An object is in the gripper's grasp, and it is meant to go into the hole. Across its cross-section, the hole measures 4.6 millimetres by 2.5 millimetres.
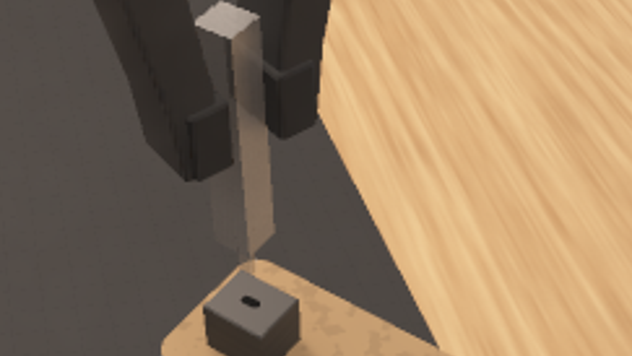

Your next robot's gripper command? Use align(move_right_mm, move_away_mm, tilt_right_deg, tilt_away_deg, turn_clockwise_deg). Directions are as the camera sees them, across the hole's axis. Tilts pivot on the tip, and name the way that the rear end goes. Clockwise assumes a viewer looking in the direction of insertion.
align(0.1, -0.2, 0, 0, 0)
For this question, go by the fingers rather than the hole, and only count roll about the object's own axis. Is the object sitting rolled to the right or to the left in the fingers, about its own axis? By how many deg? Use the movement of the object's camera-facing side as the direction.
Unclear from this view: somewhere between 15° left and 27° right. A closer look or another angle would help.
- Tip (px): [247, 268]
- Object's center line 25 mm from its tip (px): [239, 179]
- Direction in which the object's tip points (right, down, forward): [0.10, 0.79, 0.61]
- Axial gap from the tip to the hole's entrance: 10.0 mm
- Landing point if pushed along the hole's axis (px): [250, 301]
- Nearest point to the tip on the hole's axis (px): [247, 269]
